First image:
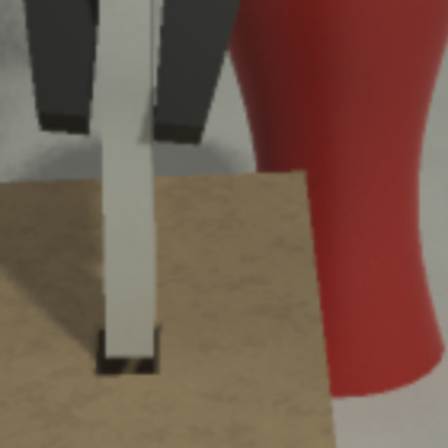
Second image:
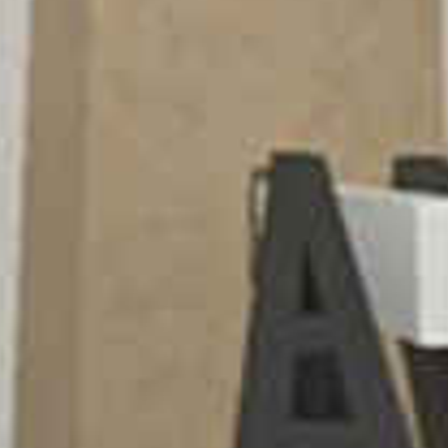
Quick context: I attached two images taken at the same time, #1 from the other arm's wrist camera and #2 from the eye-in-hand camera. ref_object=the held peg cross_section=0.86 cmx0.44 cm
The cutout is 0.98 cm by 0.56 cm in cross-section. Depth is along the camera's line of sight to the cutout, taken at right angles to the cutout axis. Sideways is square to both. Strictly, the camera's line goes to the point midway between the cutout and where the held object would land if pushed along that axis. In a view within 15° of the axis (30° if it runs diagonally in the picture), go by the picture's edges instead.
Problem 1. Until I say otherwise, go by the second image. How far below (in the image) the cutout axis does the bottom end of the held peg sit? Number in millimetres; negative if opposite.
0.3

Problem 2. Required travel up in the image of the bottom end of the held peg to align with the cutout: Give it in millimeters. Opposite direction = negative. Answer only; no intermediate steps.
0.3

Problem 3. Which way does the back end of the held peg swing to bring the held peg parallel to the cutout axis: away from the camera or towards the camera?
Away

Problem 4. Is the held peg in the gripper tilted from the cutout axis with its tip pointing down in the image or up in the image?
Down

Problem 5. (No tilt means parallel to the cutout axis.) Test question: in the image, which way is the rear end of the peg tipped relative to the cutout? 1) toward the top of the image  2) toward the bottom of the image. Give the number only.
1
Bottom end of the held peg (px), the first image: [130, 331]
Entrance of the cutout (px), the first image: [125, 347]
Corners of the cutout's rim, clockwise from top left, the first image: [98, 324], [155, 323], [154, 371], [93, 373]
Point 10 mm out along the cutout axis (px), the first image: [119, 251]
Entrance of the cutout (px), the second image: [282, 227]
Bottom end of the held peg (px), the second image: [281, 230]
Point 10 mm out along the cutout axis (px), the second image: [314, 242]
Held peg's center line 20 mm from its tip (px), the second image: [338, 244]
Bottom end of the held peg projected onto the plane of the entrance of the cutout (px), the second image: [276, 228]
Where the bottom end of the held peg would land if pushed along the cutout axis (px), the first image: [131, 347]

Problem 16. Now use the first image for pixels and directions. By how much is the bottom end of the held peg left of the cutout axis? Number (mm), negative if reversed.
-0.6
